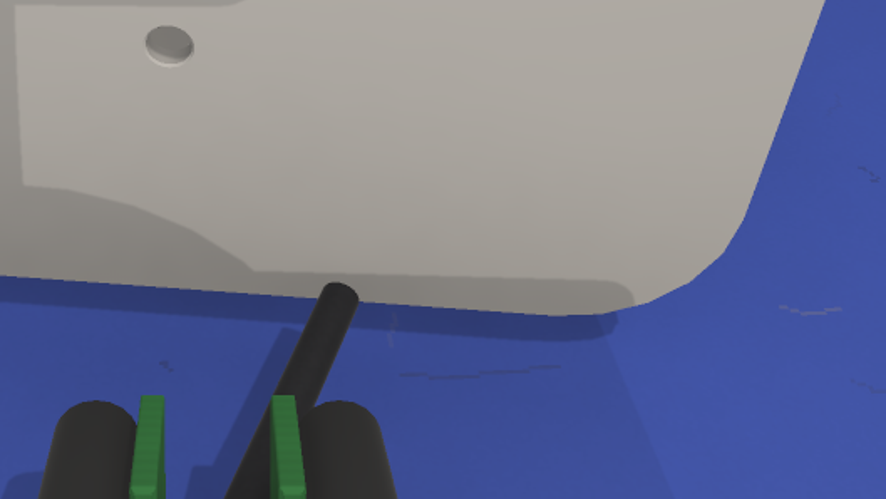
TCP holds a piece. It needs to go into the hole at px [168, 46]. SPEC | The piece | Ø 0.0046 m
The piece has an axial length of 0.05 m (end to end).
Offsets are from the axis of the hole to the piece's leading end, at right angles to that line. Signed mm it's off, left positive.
-21.0 mm
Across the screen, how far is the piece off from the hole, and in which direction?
21.0 mm to the right
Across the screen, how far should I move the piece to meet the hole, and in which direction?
21.0 mm to the left
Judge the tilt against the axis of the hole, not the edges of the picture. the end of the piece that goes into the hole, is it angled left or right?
right
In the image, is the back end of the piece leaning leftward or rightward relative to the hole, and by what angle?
Leftward, 17.4°
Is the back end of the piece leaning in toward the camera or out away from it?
toward
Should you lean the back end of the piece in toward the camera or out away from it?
away
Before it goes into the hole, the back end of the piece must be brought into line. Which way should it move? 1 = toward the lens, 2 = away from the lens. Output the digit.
2
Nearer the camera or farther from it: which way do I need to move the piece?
Nearer the camera.
